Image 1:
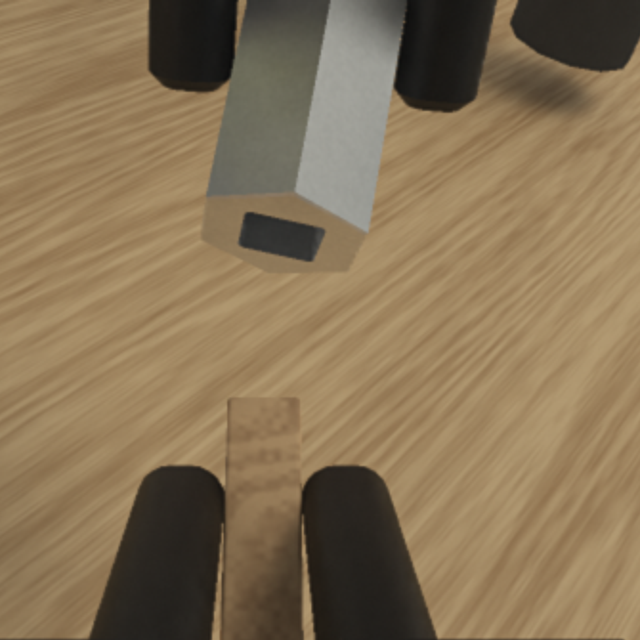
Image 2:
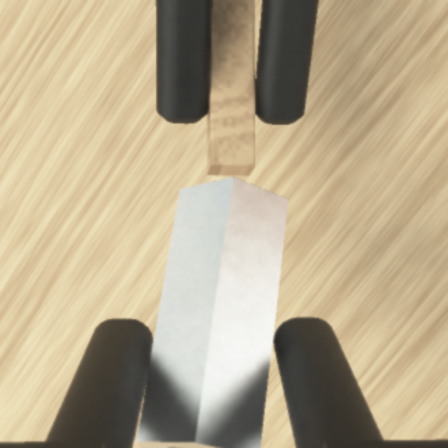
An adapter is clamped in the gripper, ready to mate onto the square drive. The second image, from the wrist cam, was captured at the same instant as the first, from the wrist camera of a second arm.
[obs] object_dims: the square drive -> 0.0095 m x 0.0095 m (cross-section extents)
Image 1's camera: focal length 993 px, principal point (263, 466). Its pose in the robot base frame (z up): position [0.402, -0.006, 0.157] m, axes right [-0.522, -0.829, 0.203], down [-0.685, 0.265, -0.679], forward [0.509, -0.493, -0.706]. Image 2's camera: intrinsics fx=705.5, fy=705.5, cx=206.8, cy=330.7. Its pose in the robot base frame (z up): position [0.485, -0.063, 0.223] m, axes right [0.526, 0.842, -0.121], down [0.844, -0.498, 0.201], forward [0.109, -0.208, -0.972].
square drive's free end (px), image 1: (264, 417)
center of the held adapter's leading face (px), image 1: (280, 237)
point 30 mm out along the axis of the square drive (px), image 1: (265, 252)
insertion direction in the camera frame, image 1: [-0.01, 0.85, -0.52]
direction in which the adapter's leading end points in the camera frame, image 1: [-0.18, 0.96, -0.23]
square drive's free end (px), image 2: (230, 170)
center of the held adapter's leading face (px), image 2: (234, 208)
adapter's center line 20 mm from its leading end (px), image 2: (220, 308)
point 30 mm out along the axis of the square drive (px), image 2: (231, 309)
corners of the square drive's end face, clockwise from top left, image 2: (211, 164), (256, 165), (249, 175), (207, 175)
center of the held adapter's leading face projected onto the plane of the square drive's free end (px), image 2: (233, 142)
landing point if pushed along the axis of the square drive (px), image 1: (280, 315)
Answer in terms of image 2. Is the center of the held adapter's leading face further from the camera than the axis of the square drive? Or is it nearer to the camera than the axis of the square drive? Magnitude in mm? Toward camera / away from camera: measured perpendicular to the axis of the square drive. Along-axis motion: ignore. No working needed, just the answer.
21.3 mm nearer
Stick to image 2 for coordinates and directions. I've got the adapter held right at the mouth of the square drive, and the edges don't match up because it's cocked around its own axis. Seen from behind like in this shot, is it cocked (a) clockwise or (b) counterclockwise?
b
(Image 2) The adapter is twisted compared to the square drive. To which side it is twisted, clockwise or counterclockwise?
Counterclockwise
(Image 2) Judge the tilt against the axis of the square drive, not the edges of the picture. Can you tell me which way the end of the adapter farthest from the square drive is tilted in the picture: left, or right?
Left
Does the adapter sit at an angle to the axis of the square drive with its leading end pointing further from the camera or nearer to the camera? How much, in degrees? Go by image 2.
19 deg further
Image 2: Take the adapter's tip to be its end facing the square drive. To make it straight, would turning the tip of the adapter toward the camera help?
Yes
